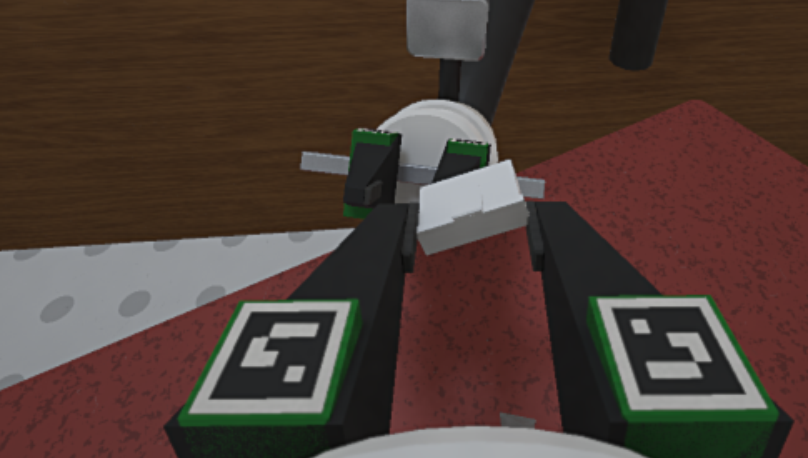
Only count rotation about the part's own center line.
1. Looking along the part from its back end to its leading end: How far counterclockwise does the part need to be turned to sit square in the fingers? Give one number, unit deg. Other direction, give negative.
-18
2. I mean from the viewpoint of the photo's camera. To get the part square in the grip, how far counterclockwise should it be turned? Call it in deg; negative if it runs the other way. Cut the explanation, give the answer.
-18
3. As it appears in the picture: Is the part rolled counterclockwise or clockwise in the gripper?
Counterclockwise
